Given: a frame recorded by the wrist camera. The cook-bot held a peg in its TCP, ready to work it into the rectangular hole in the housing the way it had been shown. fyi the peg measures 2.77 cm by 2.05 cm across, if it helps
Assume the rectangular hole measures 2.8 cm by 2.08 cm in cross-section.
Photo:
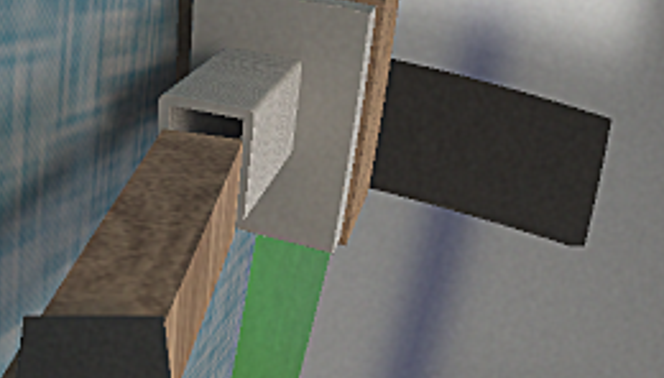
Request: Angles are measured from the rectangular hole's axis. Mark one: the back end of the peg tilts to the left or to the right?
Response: right
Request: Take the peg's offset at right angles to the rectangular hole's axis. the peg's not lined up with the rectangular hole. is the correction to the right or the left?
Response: to the left
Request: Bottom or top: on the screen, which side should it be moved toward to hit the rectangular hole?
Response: top
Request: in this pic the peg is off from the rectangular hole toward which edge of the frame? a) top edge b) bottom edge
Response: b
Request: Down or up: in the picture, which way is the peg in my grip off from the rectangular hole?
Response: down
